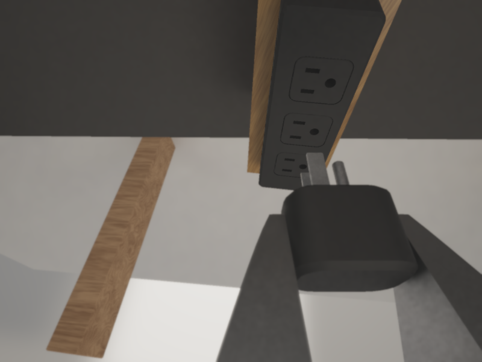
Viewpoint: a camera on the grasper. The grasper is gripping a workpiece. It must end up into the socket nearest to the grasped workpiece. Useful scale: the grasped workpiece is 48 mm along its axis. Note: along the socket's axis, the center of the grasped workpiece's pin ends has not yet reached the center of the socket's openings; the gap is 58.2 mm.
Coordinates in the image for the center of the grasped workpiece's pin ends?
(323, 163)
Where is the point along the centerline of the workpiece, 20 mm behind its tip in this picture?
(332, 205)
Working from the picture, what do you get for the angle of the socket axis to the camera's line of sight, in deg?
35
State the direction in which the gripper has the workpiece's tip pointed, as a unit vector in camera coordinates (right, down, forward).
[0.00, -0.81, 0.58]
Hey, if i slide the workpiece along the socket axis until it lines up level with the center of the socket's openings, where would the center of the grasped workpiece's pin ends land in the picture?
(317, 80)
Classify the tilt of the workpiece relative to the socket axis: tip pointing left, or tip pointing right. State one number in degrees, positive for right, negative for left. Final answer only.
-6
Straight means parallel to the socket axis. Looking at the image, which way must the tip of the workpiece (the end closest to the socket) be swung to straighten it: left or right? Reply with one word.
right
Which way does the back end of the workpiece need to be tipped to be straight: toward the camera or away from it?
The back end needs to be tipped toward the camera.
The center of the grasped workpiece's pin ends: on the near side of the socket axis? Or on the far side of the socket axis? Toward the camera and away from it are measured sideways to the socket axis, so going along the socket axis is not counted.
near side
